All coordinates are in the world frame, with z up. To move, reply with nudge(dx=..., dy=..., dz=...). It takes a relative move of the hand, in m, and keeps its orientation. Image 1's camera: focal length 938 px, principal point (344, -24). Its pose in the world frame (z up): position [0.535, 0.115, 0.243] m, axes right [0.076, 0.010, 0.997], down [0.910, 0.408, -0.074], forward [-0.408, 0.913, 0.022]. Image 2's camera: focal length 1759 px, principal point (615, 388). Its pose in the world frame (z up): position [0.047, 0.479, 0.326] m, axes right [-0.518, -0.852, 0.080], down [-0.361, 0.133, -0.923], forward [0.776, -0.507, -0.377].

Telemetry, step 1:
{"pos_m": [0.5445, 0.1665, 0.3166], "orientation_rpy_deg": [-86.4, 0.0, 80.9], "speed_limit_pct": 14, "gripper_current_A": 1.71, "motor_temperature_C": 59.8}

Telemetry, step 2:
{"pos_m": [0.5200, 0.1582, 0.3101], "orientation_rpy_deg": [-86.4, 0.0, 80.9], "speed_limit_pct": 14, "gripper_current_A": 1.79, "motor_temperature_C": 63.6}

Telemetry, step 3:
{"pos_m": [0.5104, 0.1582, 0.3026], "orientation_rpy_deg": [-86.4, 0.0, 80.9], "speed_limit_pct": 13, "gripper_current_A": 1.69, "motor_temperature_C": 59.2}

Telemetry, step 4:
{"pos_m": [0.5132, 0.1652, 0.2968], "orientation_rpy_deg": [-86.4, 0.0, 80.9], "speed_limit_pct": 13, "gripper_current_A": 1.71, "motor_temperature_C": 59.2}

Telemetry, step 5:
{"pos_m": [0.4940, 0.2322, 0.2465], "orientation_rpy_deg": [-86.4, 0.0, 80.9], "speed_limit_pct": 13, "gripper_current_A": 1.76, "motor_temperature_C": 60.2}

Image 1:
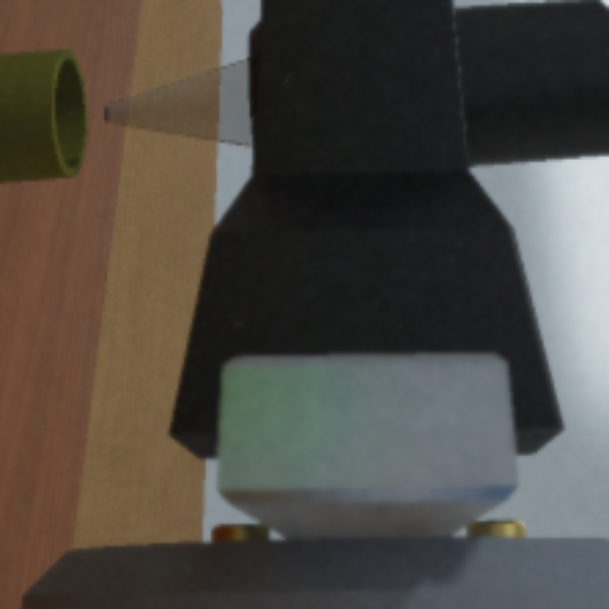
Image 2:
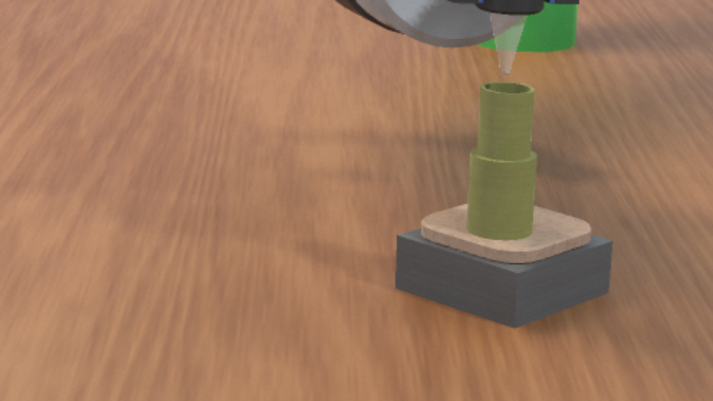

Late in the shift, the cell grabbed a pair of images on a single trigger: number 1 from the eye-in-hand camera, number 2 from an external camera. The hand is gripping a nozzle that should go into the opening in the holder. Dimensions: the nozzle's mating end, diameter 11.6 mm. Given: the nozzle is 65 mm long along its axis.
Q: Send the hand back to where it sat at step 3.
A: nudge(dx=0.0164, dy=-0.0740, dz=0.0561)
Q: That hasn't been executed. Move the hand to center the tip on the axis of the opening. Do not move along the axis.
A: nudge(dx=-0.0002, dy=-0.0010, dz=0.0000)
